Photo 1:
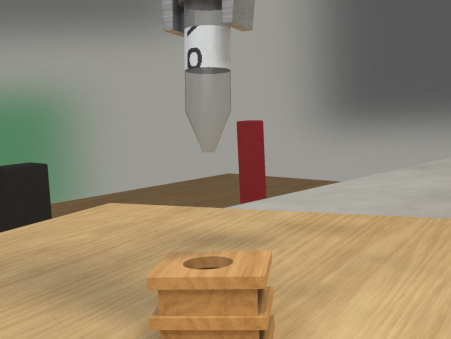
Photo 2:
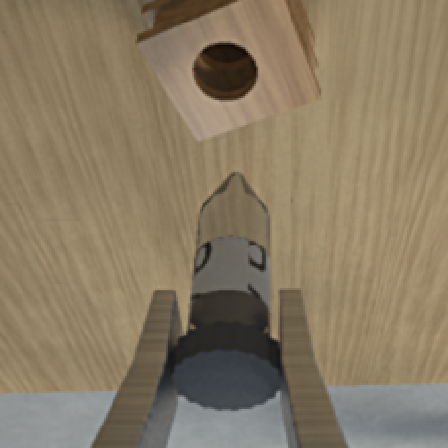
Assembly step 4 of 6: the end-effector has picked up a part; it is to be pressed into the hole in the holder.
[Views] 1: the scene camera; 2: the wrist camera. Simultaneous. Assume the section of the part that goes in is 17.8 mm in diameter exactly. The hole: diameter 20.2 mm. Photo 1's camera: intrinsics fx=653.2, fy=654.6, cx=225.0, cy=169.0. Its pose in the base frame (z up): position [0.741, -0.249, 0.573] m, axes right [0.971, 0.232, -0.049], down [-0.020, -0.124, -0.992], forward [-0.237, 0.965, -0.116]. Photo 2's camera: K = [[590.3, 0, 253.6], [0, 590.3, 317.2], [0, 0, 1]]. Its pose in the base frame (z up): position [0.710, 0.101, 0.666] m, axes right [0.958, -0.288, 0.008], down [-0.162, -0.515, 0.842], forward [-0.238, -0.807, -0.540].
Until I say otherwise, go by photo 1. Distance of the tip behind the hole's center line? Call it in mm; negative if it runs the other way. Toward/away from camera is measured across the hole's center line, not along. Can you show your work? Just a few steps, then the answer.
Photo 1: tip at (208, 152), hole at (208, 262)
Photo 2: tip at (236, 179), hole at (225, 72)
Let g be the gap along the axis, d the offset away from photo 1's camera, and s the offset to the right in photo 1
s ≈ 2.5 mm
In photo 1 it looks 42.1 mm out along the axis: 0.97 g + 0.25 d = 42.1
In photo 2 it looks 25.9 mm out along the axis: 0.57 g - 0.66 d - 0.48 s = 25.9
Solving: g = 44.2 mm, d = -2.9 mm
=> -2.9
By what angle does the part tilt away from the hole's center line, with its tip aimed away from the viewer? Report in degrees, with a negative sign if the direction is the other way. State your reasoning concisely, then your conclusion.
If it were straight, the part would be seen about 85° from end-on
It's seen about 91° from end-on
Its rear end leans 91 - 85 = 6° away from the viewer, so its tip points toward the viewer
=> -6
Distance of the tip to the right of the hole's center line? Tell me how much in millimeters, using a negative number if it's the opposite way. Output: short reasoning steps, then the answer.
Tip at (208, 152), hole at (208, 262)
Gap along the axis ≈ 44.2 mm
Pushed straight in, it lands at (214, 264)
Its miss has a component of 6.2 px to the right
Scale that way ≈ 2.52 px/mm
Offset = 6.2 / 2.52 = 2.5 mm
=> 2.5
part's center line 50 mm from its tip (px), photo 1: (207, 22)
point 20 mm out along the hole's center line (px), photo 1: (205, 213)
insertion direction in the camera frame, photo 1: [0.05, 0.99, 0.12]
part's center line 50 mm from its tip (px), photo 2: (229, 327)
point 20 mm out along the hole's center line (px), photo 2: (224, 115)
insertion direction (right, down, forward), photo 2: [-0.01, -0.84, 0.54]
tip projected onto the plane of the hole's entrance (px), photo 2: (237, 75)
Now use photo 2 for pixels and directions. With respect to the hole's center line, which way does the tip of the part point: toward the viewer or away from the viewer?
away
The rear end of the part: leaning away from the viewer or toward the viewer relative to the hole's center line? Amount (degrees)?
toward, 6°
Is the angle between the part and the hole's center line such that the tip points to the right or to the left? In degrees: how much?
right, 1°
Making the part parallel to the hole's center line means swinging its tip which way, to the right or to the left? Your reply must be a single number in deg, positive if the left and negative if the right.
1
